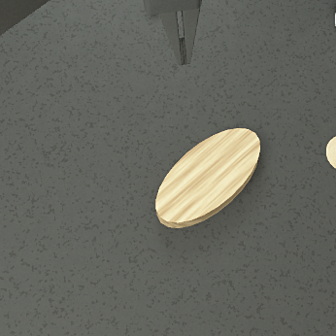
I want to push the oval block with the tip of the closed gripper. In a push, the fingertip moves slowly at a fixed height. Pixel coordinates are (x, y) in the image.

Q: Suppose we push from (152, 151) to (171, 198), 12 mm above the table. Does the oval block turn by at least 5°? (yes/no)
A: yes

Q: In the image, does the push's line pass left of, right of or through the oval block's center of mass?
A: Left of it

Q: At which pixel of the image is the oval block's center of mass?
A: (208, 177)

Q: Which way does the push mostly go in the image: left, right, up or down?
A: down
